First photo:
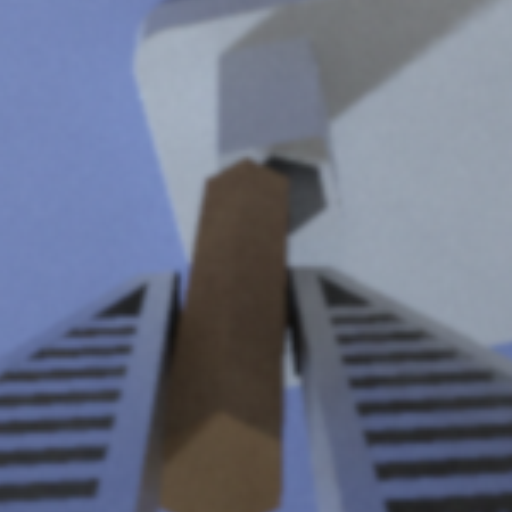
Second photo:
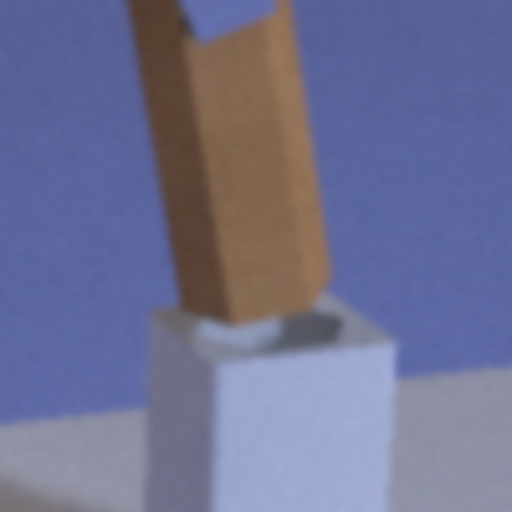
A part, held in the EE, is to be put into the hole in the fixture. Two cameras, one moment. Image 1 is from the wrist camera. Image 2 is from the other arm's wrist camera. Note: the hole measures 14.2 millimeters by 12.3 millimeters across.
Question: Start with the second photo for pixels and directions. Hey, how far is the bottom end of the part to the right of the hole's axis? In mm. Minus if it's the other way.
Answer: -1
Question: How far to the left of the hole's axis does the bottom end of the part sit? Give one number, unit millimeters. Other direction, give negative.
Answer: +1
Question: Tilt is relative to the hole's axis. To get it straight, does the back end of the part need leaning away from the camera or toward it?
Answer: Away from the camera
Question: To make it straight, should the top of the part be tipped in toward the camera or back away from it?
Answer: It should be tipped 6 degrees back away from the camera.
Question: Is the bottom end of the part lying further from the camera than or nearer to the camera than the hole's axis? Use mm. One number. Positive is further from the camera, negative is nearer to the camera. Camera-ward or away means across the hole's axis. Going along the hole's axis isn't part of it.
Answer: -5
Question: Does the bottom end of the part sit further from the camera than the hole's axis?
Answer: no
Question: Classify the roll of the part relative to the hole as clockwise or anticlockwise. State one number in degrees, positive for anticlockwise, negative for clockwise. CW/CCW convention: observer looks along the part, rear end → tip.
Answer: -11
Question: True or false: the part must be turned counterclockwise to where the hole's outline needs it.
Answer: True
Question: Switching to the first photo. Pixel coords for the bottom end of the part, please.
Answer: [247, 201]
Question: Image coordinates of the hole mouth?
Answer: [281, 195]
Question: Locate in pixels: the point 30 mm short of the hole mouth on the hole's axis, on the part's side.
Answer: [292, 342]
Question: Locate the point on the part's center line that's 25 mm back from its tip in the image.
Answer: [238, 289]
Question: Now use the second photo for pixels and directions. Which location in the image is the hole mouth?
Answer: [270, 325]
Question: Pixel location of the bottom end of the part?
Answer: [256, 294]
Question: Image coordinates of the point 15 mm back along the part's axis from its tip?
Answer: [229, 131]
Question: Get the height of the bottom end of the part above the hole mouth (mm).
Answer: 5
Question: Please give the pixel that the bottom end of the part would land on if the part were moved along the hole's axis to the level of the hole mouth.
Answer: [254, 345]
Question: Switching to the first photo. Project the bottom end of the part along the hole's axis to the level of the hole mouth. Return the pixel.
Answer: [246, 182]
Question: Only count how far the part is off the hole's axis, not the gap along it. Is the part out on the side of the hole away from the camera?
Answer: No
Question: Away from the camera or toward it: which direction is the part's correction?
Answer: Away from the camera.
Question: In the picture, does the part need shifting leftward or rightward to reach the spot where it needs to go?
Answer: It needs shifting rightward.
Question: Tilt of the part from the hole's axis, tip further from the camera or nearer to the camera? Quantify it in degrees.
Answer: 12° further
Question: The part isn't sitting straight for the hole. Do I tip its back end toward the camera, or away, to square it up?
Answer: Away
